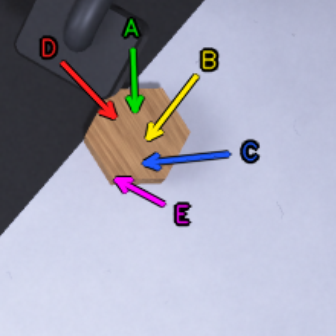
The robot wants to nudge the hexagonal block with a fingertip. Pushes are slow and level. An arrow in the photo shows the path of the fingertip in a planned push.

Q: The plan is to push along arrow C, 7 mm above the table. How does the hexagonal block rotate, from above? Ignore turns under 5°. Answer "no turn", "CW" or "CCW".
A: CW
